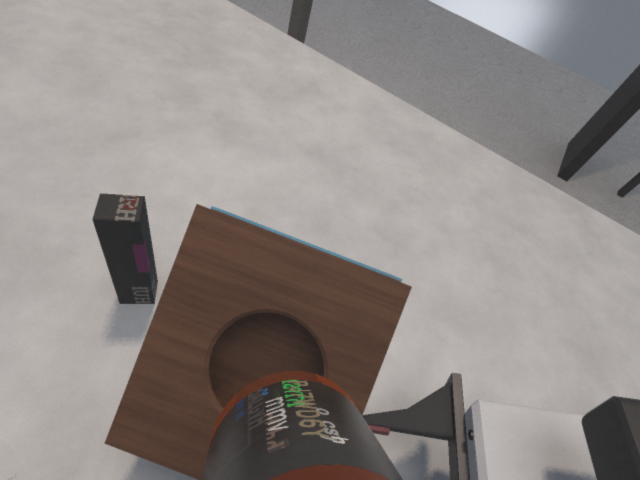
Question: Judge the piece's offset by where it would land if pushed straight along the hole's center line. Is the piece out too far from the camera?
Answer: Yes

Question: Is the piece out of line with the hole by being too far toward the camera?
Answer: No

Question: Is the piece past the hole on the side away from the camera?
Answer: Yes

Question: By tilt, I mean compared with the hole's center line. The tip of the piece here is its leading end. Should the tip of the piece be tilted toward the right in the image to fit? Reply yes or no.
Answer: yes

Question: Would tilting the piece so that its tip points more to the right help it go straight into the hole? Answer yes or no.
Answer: yes

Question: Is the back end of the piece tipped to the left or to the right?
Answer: right

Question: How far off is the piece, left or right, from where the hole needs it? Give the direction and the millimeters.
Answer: 17 mm right

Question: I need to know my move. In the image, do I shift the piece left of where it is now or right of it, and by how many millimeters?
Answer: Left of it, 17 mm
